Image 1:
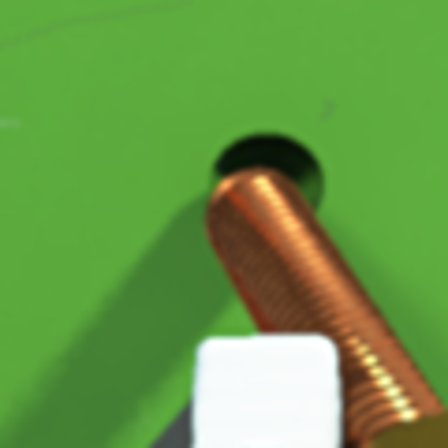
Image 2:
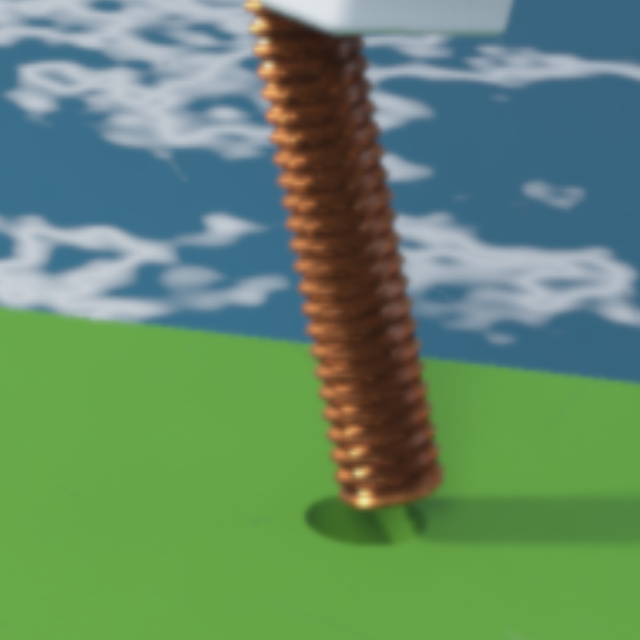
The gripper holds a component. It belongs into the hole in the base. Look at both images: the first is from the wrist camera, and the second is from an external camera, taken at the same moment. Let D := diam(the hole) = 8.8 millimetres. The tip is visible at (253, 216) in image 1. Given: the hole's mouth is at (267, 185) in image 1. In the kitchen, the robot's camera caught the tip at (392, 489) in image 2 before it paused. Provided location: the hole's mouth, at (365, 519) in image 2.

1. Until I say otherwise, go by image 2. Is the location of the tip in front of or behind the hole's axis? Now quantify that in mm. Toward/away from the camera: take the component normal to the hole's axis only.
0.4 mm behind

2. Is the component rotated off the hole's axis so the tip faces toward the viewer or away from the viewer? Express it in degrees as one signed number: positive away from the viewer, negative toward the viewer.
-4

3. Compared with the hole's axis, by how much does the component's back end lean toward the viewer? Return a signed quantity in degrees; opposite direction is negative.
-4

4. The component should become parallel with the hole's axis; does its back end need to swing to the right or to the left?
Right

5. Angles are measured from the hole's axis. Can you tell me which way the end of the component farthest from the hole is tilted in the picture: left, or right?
Left
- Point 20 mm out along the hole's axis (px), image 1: (268, 318)
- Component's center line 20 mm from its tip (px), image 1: (317, 321)
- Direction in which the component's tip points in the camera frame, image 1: [-0.27, -0.47, 0.84]
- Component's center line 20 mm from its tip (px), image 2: (342, 225)
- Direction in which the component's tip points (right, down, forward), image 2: [0.21, 0.94, 0.27]
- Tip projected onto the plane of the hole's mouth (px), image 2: (390, 519)
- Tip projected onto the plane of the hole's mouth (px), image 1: (253, 202)
